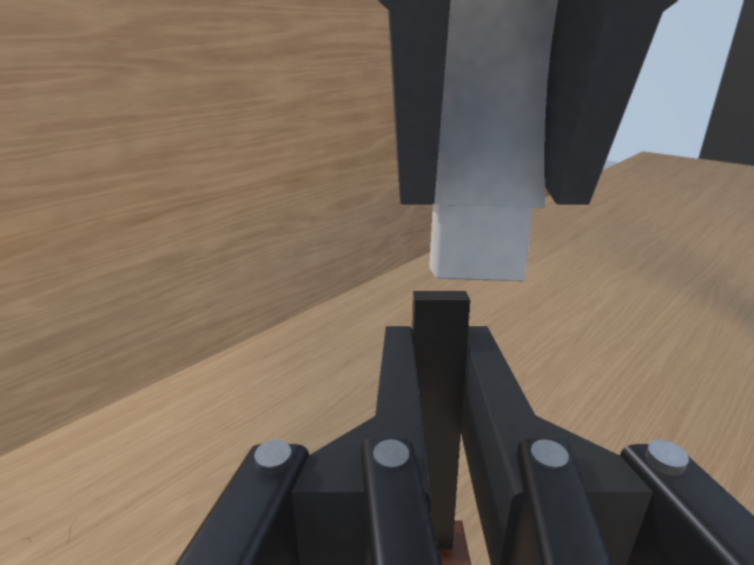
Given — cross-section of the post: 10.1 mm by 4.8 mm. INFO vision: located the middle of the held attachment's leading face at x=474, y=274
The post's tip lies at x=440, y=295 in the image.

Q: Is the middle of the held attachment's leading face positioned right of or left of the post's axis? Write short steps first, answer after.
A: Leading end at x=474, y=274, post at x=440, y=295
Gap along the axis ≈ 5.5 mm
Pushed straight on, it lands at x=472, y=304
Its miss has a component of 32.1 px right
Scale that way ≈ 5.6 px/mm
Offset = 32.1 / 5.6 = 5.7 mm
So: right

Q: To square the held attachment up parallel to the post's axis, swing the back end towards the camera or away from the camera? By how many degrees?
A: towards, 8°

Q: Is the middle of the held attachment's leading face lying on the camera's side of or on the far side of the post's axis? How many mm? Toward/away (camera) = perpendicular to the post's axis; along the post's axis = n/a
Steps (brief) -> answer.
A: Leading end at x=474, y=274, post at x=440, y=295
Gap along the axis ≈ 5.5 mm
Pushed straight on, it lands at x=472, y=304
Its miss has a component of 6.6 px towards the camera
Scale that way ≈ 2.04 px/mm
Offset = 6.6 / 2.04 = 3.2 mm
So: camera's side, 3.2 mm

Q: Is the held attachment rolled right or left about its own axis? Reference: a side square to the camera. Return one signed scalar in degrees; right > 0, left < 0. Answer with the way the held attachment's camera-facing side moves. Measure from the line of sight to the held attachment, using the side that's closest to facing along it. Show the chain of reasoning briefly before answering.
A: Across its leading end, its midline runs from x=431, y=273 to x=517, y=276
Square to the camera, that would run from x=431, y=271 to x=519, y=278
So it's rolled about 12° right
So: 12

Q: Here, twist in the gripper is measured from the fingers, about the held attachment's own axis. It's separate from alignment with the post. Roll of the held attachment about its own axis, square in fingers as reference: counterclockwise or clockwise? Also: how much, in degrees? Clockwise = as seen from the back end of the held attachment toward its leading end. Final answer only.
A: 0°
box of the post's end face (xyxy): [412, 290, 470, 300]
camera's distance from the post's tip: 9.0 cm
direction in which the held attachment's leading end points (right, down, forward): [-0.04, 0.98, 0.21]
